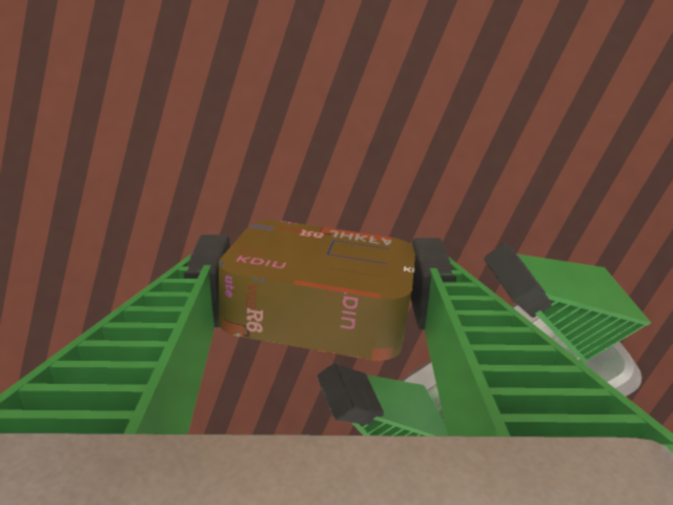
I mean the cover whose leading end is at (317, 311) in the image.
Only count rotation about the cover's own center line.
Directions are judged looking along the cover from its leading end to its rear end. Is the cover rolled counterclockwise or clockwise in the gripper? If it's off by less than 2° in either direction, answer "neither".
Counterclockwise
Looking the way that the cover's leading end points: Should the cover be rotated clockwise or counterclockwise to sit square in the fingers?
Counterclockwise
